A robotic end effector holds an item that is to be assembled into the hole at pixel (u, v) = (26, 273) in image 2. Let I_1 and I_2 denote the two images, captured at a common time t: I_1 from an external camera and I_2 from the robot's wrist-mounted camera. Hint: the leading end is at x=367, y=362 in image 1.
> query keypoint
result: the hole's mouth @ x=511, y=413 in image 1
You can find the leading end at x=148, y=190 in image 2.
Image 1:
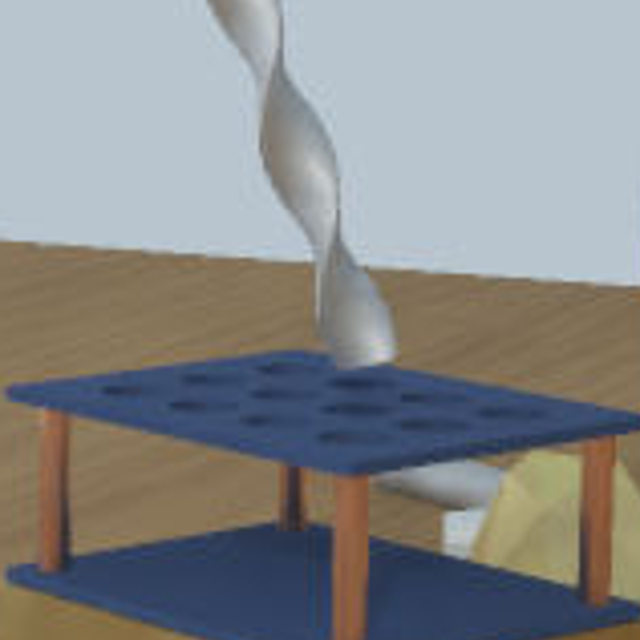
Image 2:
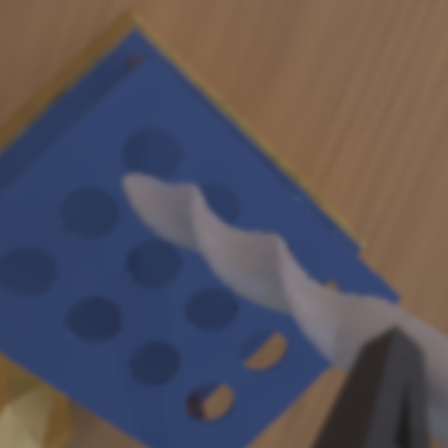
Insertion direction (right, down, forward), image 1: [0.00, 0.99, 0.17]
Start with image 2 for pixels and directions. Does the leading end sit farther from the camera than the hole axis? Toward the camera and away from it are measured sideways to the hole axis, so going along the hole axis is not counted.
No
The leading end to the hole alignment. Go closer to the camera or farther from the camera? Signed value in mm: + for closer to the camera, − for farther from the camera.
-19.1
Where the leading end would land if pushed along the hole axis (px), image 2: x=142, y=172
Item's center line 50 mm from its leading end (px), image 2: x=299, y=291
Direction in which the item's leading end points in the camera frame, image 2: [-0.67, -0.31, 0.68]
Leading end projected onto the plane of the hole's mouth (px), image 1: x=365, y=433
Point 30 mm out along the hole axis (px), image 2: x=20, y=349
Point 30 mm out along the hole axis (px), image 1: x=517, y=218
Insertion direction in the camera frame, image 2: [-0.38, -0.35, 0.86]
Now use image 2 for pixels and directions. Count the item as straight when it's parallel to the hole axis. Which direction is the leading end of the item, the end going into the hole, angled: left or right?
left
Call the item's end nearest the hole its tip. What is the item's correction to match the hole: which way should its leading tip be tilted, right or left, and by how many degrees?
Right, 19 degrees
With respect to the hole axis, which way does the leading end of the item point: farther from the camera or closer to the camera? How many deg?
0°
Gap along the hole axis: 10.6 mm
